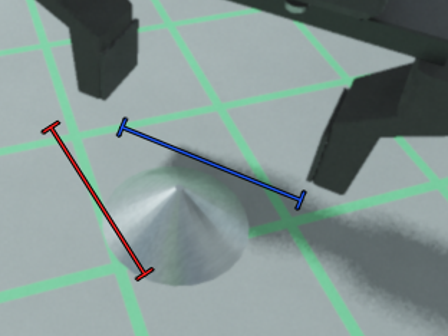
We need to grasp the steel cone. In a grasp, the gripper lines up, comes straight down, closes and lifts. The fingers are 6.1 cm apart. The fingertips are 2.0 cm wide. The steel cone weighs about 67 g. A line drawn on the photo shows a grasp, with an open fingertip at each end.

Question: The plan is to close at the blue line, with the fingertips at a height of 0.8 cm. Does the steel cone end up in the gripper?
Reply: No.
